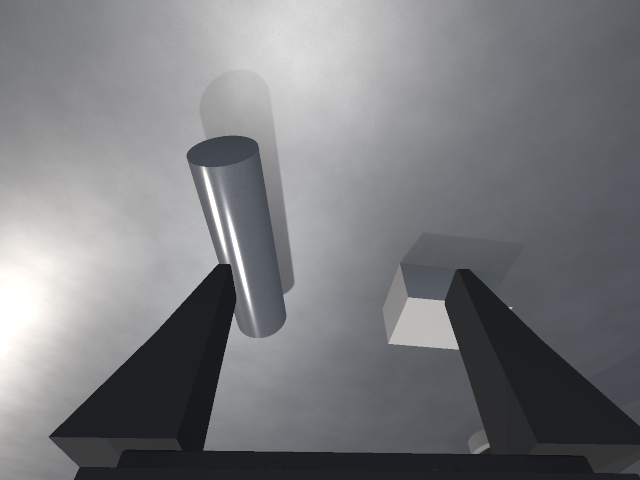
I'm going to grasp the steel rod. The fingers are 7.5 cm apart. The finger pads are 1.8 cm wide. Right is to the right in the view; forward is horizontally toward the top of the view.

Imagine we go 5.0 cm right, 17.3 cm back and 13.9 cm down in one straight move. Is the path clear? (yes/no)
no
